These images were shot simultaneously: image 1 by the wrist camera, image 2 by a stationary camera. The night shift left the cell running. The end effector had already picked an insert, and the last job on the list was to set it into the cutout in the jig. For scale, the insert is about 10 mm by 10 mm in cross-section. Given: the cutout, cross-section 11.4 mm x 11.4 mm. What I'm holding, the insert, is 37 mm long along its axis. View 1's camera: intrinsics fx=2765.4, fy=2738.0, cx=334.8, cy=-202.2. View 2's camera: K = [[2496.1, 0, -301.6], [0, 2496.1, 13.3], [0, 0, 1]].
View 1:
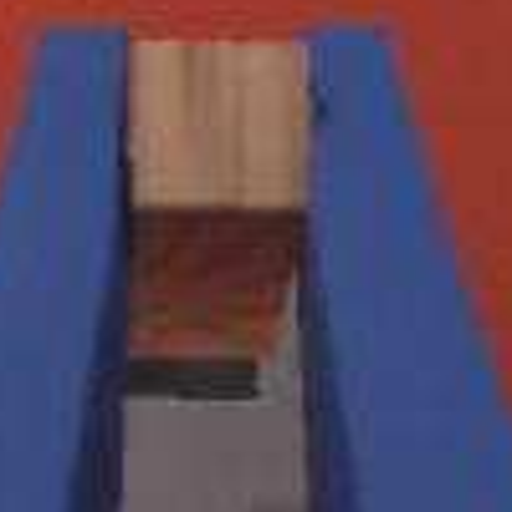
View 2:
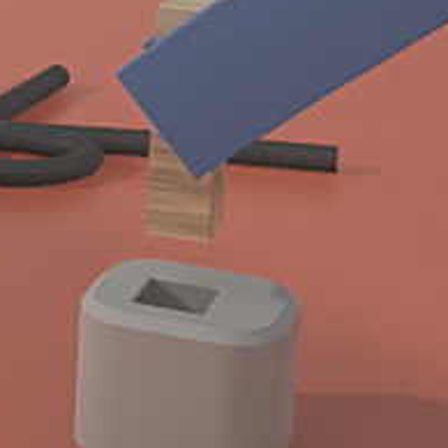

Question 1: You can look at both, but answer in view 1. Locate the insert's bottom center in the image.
(200, 286)
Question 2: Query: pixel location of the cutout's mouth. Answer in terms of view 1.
(182, 320)
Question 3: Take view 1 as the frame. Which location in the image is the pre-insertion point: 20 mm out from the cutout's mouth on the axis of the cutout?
(179, 250)
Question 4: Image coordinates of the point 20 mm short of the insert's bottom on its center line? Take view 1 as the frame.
(211, 205)
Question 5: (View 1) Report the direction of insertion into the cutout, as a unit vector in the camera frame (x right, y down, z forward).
[-0.04, 0.41, 0.91]
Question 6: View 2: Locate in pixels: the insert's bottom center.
(184, 228)
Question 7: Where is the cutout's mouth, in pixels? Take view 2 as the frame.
(177, 294)
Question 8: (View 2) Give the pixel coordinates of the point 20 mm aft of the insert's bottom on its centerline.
(191, 106)
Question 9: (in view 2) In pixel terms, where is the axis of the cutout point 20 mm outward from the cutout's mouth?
(184, 176)
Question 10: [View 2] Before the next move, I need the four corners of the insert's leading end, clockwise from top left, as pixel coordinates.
(160, 214), (222, 223), (208, 242), (144, 233)
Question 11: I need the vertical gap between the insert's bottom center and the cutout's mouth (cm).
1.09
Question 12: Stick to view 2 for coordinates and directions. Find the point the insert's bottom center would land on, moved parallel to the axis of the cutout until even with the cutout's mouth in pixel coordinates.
(180, 291)
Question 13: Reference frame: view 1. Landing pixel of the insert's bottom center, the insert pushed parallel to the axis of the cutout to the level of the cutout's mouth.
(200, 323)
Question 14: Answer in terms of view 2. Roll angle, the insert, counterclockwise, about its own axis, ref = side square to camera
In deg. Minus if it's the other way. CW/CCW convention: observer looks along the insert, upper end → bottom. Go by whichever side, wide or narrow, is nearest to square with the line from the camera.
-13
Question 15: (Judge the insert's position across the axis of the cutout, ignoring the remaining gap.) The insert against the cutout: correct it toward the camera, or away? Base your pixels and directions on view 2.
toward the camera
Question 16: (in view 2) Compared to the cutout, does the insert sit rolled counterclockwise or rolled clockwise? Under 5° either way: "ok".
ok
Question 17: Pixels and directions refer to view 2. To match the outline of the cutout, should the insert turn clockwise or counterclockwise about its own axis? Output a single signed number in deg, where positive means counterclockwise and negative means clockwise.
-2
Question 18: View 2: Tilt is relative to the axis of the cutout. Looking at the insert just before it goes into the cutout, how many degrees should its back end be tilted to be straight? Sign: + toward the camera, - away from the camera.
+2°
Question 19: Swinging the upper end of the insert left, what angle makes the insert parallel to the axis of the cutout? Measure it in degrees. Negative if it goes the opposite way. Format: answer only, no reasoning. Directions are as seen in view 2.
0
